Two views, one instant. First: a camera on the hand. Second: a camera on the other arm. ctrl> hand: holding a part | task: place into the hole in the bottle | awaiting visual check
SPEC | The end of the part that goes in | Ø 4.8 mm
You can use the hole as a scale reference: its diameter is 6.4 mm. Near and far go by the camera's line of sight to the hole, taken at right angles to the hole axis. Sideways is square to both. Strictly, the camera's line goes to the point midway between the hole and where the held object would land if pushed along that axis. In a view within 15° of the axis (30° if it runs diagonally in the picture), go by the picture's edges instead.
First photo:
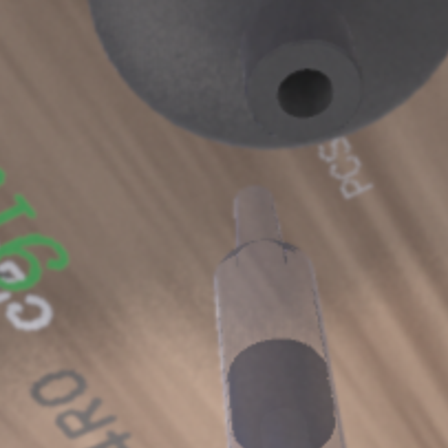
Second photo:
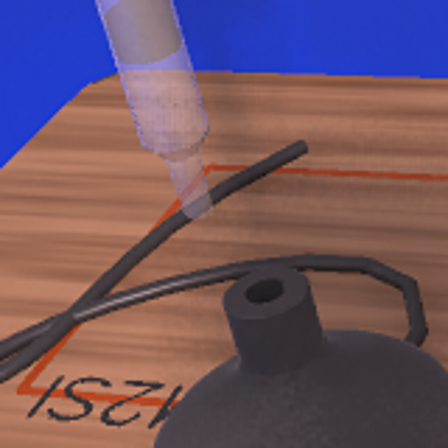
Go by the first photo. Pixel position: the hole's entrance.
(305, 93)
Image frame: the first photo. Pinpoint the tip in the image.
(254, 201)
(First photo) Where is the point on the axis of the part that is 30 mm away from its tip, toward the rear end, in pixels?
(280, 403)
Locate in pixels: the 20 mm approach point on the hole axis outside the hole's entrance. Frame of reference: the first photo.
(326, 193)
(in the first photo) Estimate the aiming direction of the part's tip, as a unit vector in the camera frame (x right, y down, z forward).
[0.00, -0.61, 0.79]
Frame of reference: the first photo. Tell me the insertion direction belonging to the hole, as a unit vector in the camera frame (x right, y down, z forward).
[0.00, -0.61, 0.79]
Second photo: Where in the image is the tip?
(199, 212)
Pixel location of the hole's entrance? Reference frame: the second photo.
(265, 290)
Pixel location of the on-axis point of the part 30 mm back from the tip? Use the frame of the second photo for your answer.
(142, 26)
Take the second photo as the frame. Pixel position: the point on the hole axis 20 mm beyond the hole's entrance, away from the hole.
(233, 181)
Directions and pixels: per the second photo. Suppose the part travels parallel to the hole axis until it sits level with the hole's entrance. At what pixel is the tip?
(231, 317)
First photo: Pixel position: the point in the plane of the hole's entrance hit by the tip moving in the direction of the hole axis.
(241, 105)
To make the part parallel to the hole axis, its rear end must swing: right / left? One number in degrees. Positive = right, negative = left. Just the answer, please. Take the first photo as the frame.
0
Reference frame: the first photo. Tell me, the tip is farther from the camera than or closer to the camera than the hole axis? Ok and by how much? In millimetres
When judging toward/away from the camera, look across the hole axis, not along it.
0.0 mm
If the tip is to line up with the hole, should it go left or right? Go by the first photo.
Right
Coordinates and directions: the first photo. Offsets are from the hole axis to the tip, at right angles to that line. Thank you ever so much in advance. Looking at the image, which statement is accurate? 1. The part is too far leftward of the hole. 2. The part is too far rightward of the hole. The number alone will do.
1
